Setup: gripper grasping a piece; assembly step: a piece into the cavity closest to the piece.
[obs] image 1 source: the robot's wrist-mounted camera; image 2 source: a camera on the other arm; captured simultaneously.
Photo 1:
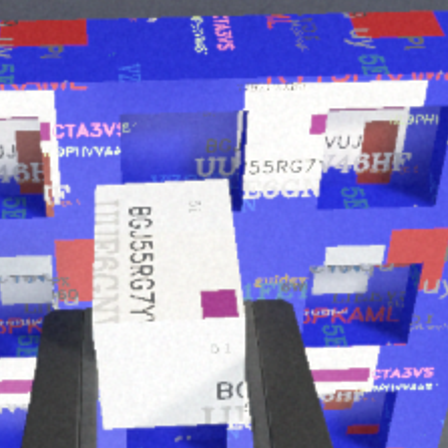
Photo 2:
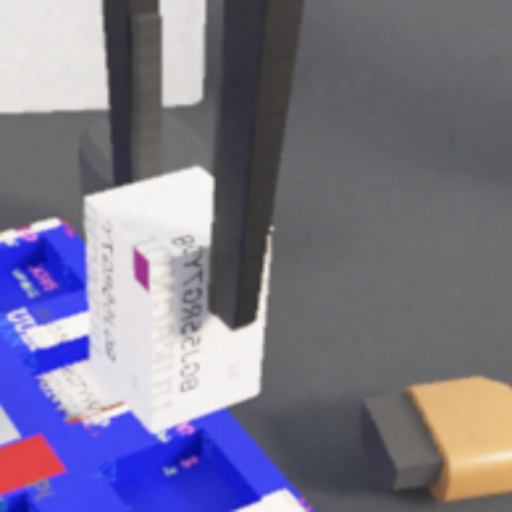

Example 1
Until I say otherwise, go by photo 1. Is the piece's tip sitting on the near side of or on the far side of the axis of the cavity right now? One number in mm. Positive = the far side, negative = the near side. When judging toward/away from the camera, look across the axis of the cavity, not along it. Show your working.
Photo 1: tip at (164, 233), cavity at (183, 164)
Photo 2: tip at (173, 380), cavity at (179, 483)
Let g be the gap along the axis, d the offset away from photo 1's camera, and s the offset to the right in photo 1
s ≈ -4.8 mm
In photo 1 it looks 11.5 mm out along the axis: 0.59 g + 0.81 d + 0.01 s = 11.5
In photo 2 it looks 19.0 mm out along the axis: 0.7 g - 0.4 d - 0.58 s = 19.0
Solving: g = 22.1 mm, d = -1.8 mm
So: -1.8
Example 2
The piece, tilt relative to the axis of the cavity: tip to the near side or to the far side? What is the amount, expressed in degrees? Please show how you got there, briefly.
If it were straight, the piece would be seen about 39° from end-on
It's seen about 38° from end-on
Its rear end leans 39 - 38 = 1° to the near side, so its tip points to the far side
So: 1 deg to the far side
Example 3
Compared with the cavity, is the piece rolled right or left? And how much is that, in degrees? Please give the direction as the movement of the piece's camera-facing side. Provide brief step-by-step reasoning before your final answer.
Across its tip, its midline runs from (100, 236) to (227, 230)
Matched to the cavity, that would run from (100, 234) to (227, 232)
So it's rolled about 3° left
So: 3 deg left
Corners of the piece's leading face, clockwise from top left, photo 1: (96, 185), (227, 178), (227, 279), (105, 285)
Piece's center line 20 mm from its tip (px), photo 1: (167, 309)
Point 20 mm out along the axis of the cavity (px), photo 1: (191, 231)
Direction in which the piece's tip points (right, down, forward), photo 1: [-0.02, -0.63, 0.78]
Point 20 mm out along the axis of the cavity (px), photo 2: (180, 406)
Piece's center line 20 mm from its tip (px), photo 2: (175, 288)
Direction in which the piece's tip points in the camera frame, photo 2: [-0.05, 0.73, 0.68]
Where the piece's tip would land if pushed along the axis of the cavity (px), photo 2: (173, 465)
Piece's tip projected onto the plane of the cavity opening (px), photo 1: (157, 160)
